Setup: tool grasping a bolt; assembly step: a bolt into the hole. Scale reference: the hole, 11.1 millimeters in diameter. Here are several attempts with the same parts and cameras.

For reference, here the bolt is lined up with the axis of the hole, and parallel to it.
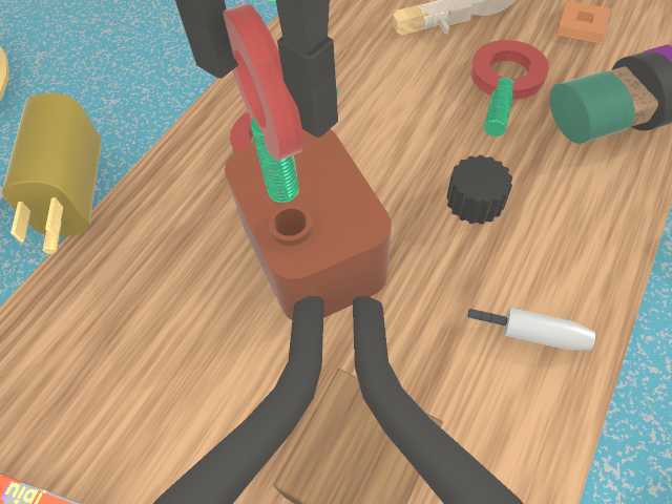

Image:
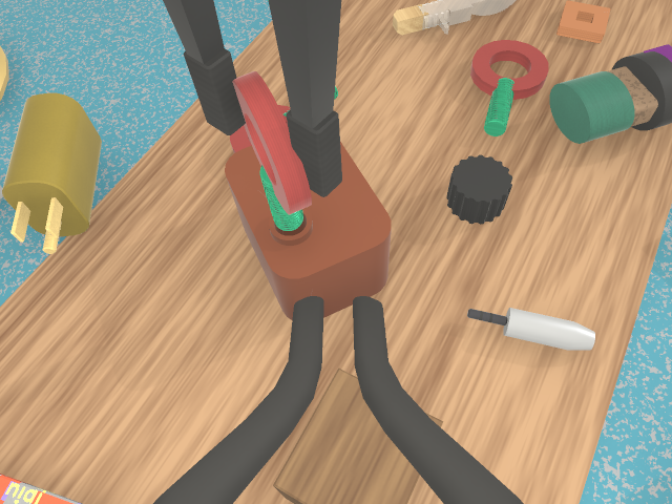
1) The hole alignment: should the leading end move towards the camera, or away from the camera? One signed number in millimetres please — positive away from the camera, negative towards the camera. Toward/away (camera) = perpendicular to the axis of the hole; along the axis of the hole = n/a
1.8
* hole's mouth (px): (290, 222)
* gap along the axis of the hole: 4.8 mm

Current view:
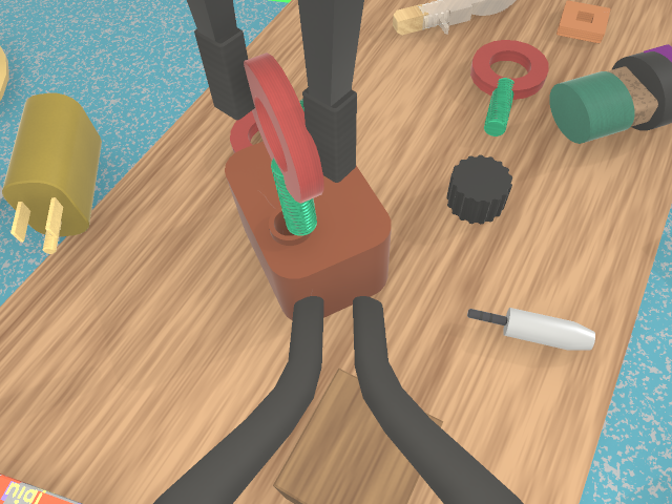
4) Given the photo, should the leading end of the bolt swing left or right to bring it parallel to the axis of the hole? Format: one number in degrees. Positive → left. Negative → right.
1.1
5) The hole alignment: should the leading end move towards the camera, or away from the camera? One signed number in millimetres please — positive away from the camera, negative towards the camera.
7.9
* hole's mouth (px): (290, 222)
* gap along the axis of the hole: 9.2 mm

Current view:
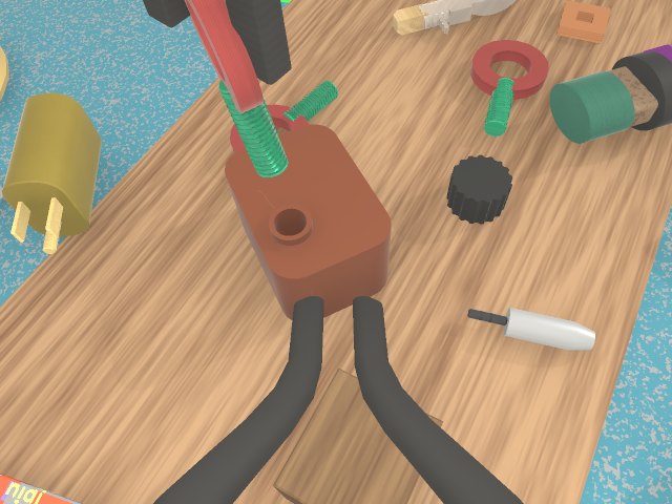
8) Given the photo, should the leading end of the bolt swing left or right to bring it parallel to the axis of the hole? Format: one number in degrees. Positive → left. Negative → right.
8.4
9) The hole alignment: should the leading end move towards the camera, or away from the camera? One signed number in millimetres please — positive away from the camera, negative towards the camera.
-1.7
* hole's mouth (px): (290, 222)
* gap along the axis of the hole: 26.8 mm

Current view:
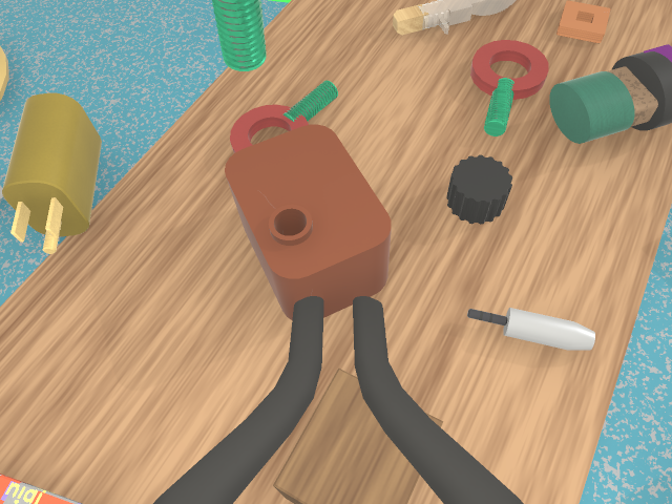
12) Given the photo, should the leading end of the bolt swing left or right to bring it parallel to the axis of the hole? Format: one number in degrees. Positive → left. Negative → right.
-4.1
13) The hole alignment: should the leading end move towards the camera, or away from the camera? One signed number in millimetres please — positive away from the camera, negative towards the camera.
1.5
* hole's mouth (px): (290, 222)
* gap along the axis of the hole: 68.4 mm

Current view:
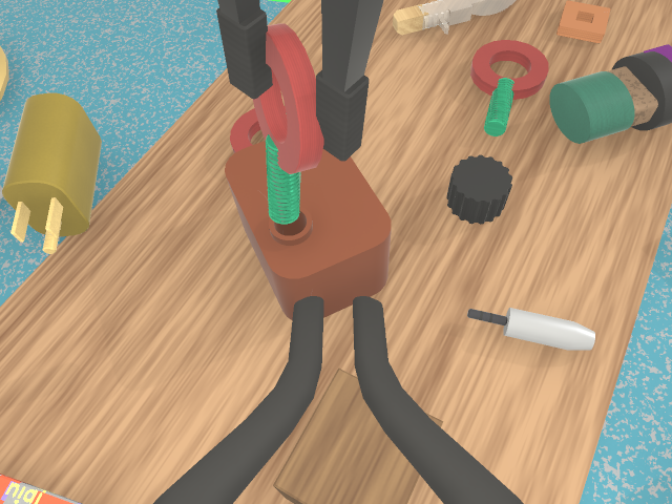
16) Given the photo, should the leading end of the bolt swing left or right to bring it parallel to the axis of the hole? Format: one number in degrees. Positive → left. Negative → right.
-8.3
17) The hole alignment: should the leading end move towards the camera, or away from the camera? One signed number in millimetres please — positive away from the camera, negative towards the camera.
4.4
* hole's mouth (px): (290, 222)
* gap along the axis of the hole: 11.5 mm

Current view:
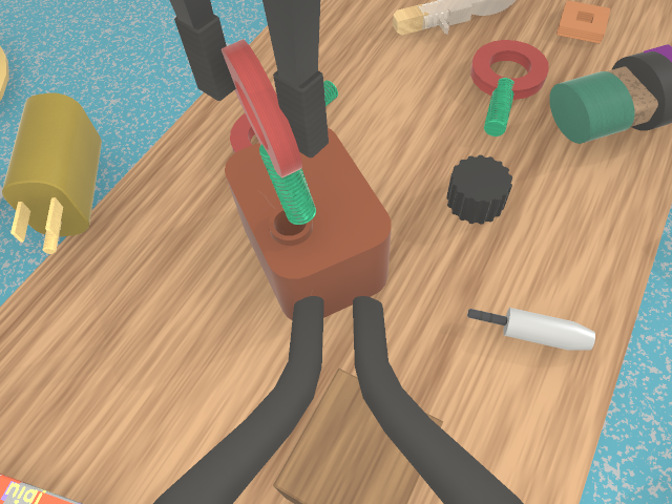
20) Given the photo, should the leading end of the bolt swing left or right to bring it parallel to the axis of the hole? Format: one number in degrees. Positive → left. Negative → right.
7.9
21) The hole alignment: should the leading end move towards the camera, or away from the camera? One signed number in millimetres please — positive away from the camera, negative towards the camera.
1.7
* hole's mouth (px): (290, 222)
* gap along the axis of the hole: 5.6 mm

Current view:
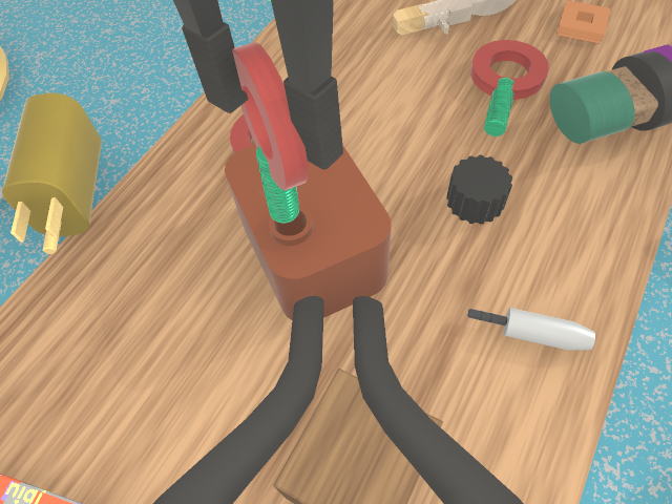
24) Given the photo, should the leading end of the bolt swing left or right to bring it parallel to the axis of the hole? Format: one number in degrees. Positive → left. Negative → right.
-1.4
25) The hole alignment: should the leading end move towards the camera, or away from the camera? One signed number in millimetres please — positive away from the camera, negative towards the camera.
1.5
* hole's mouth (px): (290, 222)
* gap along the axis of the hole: 8.8 mm
